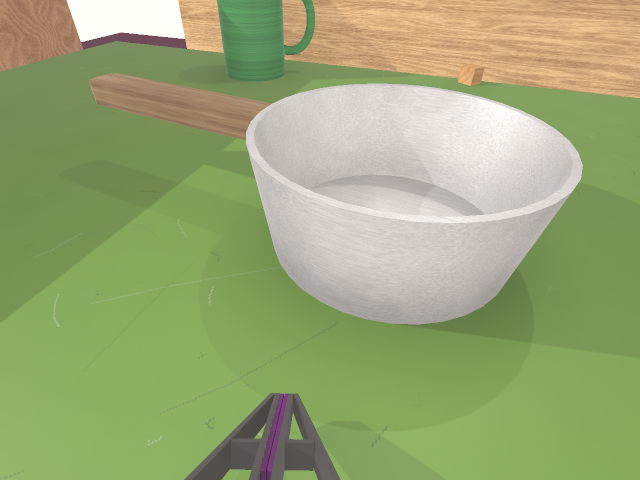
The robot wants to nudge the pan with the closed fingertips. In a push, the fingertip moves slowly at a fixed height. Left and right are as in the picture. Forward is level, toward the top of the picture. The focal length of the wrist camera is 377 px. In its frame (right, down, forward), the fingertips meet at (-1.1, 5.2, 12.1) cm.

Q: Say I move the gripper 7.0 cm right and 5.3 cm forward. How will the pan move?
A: It slides, and turns counterclockwise by about 15° (seen from above).

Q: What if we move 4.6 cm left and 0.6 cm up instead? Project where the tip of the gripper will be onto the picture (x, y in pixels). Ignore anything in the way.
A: (133, 391)

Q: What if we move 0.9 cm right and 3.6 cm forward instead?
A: (313, 315)

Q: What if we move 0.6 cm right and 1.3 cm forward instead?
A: (302, 366)
